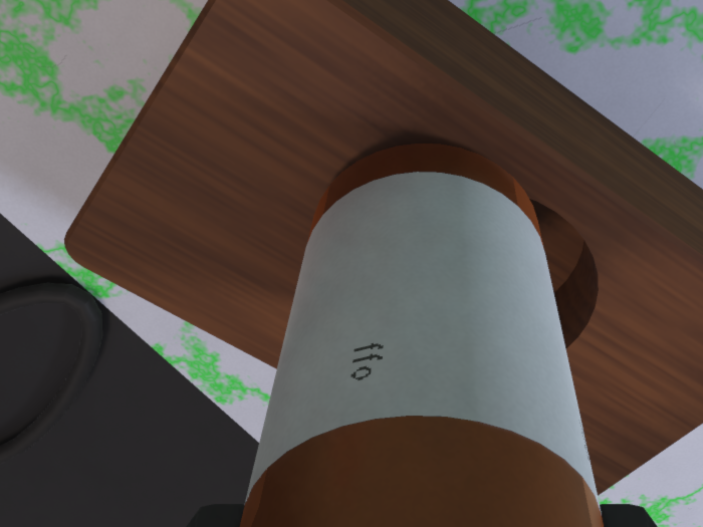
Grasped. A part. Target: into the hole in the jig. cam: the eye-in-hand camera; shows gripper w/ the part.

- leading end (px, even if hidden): (425, 237)
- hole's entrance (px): (471, 292)
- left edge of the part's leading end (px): (322, 236)
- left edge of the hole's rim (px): (348, 289)
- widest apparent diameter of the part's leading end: 205 px
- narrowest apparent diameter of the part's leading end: 167 px
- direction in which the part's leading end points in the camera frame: [0.01, -0.51, 0.86]
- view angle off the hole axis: 41°
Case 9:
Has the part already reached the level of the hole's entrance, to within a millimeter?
yes
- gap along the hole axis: 1 mm
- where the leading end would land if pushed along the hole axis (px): (425, 234)
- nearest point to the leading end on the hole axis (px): (471, 295)
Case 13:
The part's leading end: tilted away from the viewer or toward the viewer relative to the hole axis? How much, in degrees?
away, 1°
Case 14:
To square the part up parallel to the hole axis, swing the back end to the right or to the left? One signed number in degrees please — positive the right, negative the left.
-2
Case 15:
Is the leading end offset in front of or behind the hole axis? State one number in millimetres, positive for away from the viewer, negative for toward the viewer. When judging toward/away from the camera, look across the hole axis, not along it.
-16
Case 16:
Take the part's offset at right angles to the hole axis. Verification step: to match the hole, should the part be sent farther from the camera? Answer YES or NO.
YES
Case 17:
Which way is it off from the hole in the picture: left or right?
Left
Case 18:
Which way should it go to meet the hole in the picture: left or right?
Right
